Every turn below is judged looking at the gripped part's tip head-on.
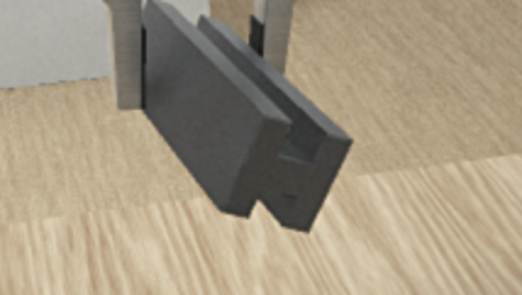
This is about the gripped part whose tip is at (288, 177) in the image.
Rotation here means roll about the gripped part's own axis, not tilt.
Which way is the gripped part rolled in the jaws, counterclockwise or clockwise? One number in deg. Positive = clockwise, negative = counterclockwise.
21
